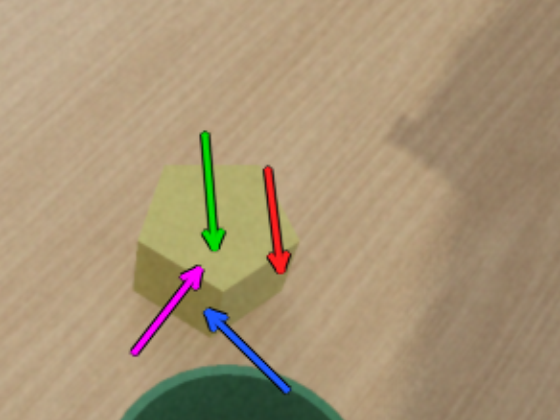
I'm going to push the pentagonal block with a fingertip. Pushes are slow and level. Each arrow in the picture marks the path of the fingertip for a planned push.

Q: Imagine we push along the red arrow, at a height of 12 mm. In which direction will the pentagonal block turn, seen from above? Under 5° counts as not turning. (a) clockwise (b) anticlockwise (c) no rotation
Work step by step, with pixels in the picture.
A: The push goes from (267, 169) to (280, 270).
In the picture, it goes mostly down.
The center of mass is at (211, 245). Projected to the push's height, it's at (208, 255).
The push's line passes right of the center of mass.
Pushing down, right of the center of mass, turns it clockwise.
Answer: a
